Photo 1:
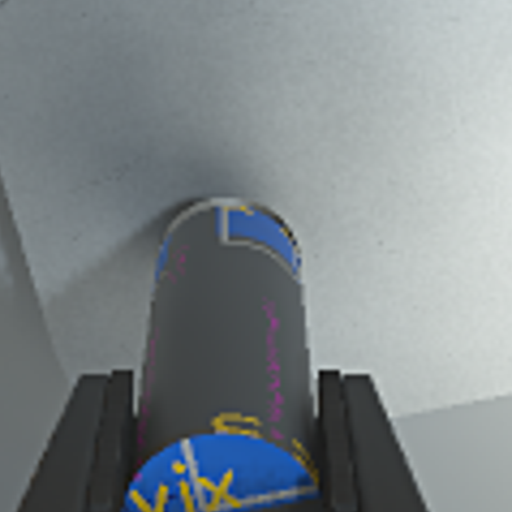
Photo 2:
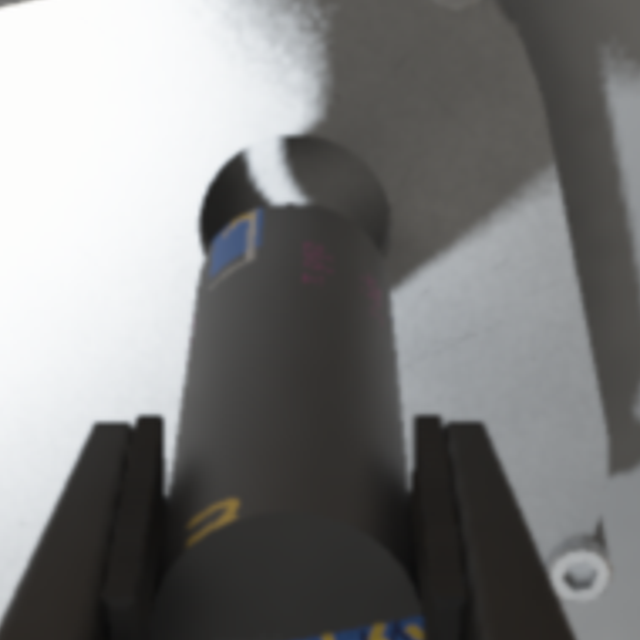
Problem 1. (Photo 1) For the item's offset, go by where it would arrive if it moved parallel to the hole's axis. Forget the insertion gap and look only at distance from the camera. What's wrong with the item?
Too close to the camera.
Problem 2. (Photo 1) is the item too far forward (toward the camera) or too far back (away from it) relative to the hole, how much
too far forward, 2.8 mm
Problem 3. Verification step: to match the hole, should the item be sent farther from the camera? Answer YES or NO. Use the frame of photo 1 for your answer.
YES
